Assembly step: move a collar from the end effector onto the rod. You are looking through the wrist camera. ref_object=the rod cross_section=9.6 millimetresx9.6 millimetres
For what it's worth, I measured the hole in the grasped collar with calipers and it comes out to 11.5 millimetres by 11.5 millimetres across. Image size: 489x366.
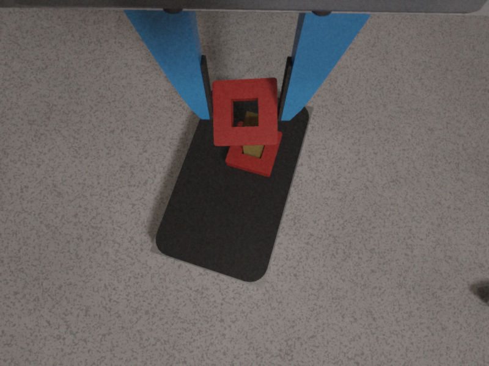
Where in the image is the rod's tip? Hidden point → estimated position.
(253, 122)
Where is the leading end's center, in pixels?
(246, 114)
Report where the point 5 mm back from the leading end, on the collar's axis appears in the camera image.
(244, 112)
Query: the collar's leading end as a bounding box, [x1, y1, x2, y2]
[215, 80, 277, 146]
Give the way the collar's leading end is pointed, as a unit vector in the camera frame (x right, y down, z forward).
[0.14, -0.12, 0.98]
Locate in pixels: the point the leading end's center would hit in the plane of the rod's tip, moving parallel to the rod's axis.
(247, 124)
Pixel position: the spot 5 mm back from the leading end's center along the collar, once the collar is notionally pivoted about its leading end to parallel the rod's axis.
(245, 108)
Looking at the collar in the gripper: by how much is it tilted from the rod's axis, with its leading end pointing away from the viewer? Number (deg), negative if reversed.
20.6
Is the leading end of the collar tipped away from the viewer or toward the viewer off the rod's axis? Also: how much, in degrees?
20.6 degrees away
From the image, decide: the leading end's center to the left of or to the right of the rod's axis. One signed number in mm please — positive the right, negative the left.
-3.2
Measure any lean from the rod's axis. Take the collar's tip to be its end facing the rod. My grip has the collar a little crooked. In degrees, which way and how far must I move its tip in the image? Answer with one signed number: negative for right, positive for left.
6.4°
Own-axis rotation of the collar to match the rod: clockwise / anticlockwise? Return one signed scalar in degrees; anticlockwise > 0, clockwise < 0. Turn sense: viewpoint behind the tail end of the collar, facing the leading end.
-16.5
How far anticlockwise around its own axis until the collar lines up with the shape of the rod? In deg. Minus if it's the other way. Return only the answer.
-16.5
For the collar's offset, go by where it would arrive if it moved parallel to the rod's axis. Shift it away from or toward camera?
Away
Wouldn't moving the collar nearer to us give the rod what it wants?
No
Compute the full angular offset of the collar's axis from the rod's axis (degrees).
21.5
